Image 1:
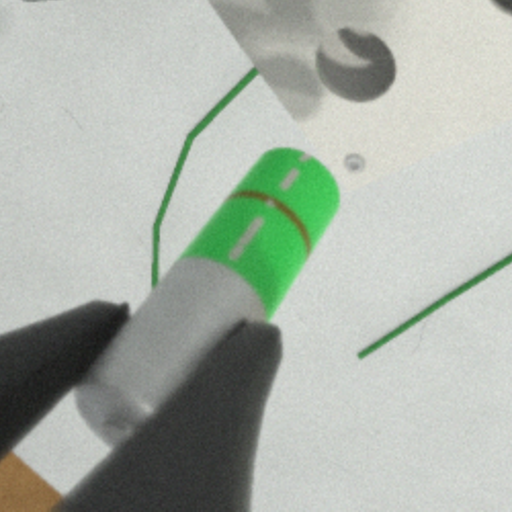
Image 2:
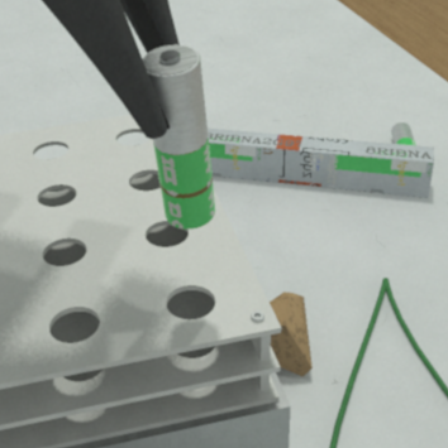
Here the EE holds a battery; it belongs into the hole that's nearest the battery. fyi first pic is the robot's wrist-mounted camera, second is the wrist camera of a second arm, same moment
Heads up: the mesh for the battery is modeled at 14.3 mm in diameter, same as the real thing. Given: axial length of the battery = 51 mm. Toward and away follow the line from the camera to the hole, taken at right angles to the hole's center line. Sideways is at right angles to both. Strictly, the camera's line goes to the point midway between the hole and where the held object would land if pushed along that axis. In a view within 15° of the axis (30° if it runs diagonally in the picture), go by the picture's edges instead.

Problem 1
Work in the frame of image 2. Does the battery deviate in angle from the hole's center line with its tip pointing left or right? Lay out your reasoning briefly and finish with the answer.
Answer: Tip at (190, 212)
50 mm back along its center line: (170, 59)
If it were straight, that would be at (180, 46)
The difference has a component of 11.1 px left
At about 4.17 px/mm, that's 11.1 / 4.17 = 2.7 mm
Its rear end leans asin(2.7 / 50) = 3° that way, so its tip points right
=> right
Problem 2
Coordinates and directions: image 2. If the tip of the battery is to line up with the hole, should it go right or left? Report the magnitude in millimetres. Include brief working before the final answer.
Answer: Tip at (190, 212), hole at (190, 301)
Gap along the axis ≈ 35.7 mm
Pushed straight in, it lands at (195, 305)
Its miss has a component of 4.8 px right
Scale that way ≈ 3.23 px/mm
Offset = 4.8 / 3.23 = 1.5 mm
=> left, 1.5 mm
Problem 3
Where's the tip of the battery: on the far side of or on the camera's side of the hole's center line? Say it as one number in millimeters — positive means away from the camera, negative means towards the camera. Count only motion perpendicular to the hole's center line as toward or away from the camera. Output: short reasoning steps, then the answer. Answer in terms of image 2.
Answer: Image 2: tip at (190, 212), hole at (190, 301)
Image 1: tip at (297, 186), hole at (355, 65)
Let g be the gap along the axis, d the offset away from image 2's camera, and s the offset to the right in image 2
s ≈ 1.5 mm
In image 2 it looks 24.8 mm out along the axis: 0.73 g + 0.68 d = 24.8
In image 1 it looks 20.3 mm out along the axis: 0.51 g - 0.62 d + 0.6 s = 20.3
Solving: g = 35.7 mm, d = -1.9 mm
=> -1.9
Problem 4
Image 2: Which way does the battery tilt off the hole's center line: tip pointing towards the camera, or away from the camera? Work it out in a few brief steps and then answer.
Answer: If it were straight, the battery would be seen about 54° from end-on
It's seen about 47° from end-on
Its rear end leans 54 - 47 = 7° towards the camera, so its tip points away from the camera
=> away
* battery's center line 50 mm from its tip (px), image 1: (126, 430)
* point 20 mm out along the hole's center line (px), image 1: (328, 121)
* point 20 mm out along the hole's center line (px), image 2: (187, 251)
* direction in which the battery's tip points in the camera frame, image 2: [0.12, 0.76, 0.64]
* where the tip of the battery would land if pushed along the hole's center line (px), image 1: (349, 75)
